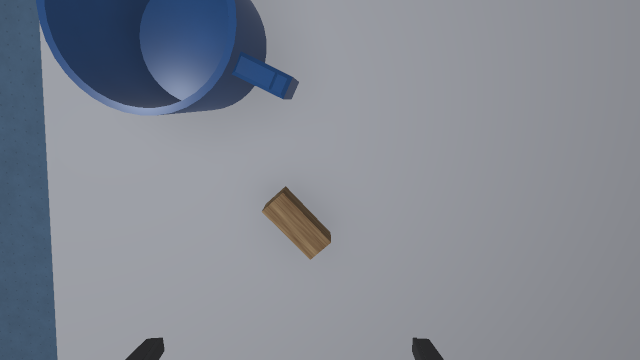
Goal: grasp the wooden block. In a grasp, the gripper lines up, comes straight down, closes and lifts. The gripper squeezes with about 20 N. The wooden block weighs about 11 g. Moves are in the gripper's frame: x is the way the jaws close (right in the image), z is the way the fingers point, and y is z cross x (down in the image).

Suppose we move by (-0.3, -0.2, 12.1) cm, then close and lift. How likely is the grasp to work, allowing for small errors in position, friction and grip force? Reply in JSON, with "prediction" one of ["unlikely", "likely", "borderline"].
{"prediction": "likely"}
